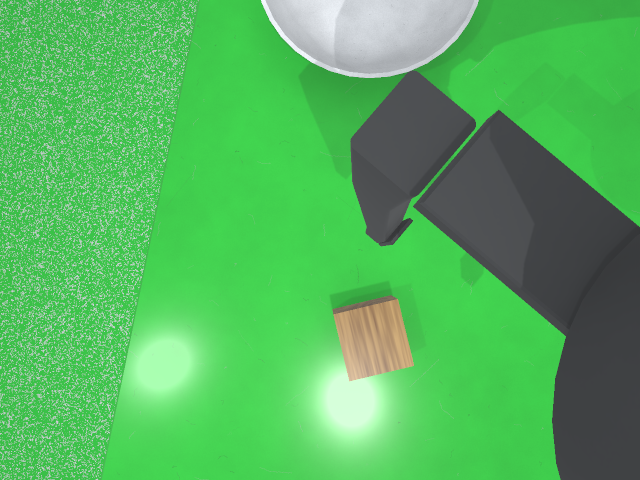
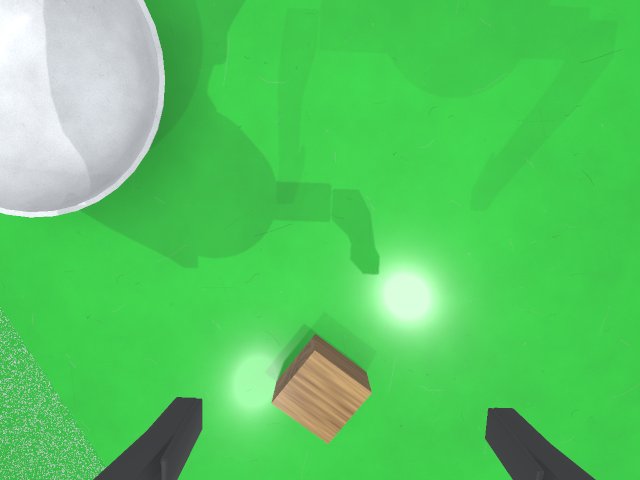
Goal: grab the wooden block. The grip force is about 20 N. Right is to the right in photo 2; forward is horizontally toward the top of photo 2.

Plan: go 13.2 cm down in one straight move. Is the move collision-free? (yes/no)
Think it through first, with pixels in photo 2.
Path of the gripper's tip: [344, 418] to [332, 308]
Height above the table: 12.3 cm to -0.9 cm
After 12.4 cm, a finger hits the table at [408, 307].
Answer: no
